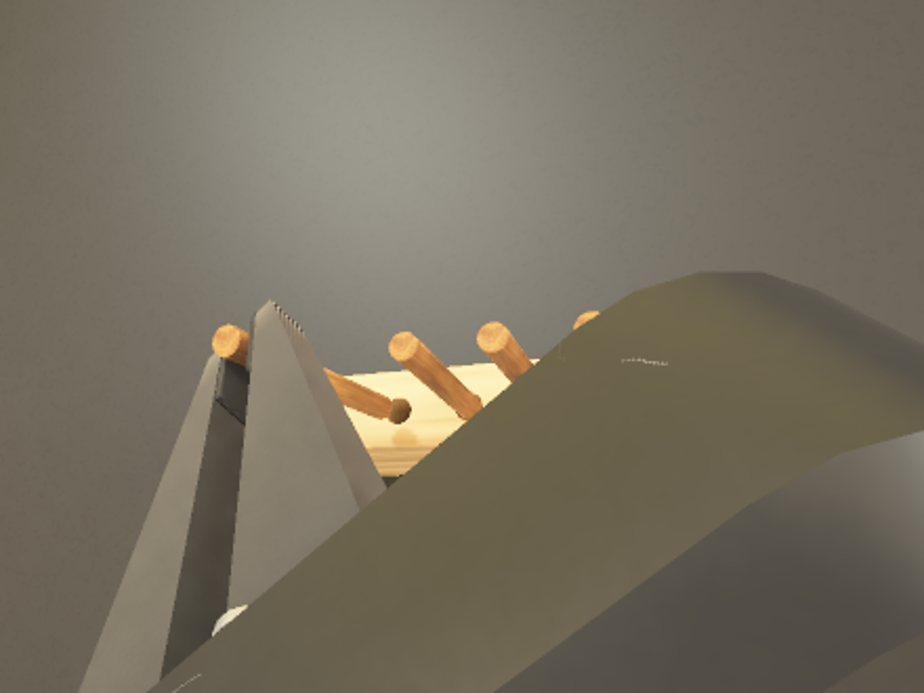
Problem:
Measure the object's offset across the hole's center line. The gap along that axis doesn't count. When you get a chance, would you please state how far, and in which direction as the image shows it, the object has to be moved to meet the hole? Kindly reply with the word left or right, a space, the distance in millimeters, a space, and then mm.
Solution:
right 1.6 mm
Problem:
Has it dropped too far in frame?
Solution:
Yes
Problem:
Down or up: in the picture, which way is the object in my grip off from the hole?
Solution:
down
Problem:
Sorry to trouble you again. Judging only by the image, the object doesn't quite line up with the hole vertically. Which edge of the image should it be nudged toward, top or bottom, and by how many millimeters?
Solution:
Top, 0.9 mm
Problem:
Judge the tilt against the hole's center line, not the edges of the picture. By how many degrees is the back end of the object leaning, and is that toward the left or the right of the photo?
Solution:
4°, toward the left.
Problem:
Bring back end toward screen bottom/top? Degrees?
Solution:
Toward screen top, 4°
